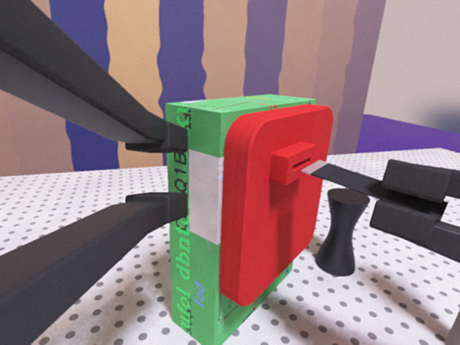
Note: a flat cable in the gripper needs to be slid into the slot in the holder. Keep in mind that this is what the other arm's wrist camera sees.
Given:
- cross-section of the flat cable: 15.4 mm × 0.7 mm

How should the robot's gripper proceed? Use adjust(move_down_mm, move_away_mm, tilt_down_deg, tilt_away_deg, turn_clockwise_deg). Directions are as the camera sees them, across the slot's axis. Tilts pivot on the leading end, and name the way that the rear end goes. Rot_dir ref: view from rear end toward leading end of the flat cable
adjust(0.2, 0.0, -5, 2, 3)
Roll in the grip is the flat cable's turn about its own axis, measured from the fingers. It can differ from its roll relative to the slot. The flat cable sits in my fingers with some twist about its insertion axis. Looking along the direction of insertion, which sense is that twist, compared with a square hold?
Counterclockwise
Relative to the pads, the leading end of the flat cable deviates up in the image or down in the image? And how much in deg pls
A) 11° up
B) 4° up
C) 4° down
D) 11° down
B
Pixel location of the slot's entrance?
[302, 163]
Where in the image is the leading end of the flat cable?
[310, 165]
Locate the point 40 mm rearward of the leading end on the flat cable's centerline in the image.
[422, 203]
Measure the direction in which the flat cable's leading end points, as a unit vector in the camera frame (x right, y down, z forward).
[-0.74, -0.32, 0.59]
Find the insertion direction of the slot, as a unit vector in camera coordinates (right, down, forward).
[-0.78, -0.25, 0.57]
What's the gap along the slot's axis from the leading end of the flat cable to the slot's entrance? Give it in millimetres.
3.5 mm
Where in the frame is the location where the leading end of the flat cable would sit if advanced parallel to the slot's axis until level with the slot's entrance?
[302, 163]
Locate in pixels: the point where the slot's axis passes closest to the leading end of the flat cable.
[310, 165]
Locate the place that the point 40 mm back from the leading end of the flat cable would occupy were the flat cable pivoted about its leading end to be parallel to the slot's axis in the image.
[426, 194]
